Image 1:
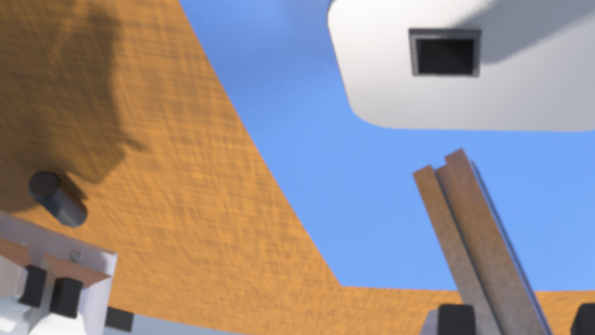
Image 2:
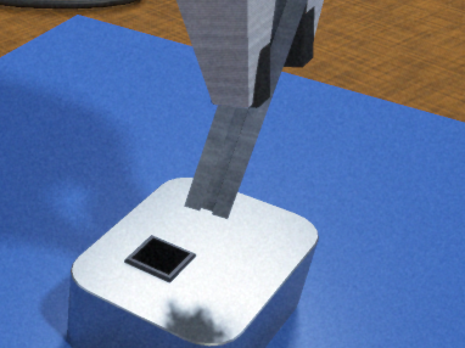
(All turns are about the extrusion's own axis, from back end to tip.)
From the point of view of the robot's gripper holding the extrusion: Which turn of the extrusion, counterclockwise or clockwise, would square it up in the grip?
Clockwise

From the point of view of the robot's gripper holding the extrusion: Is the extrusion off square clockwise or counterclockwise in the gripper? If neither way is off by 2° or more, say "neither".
Counterclockwise
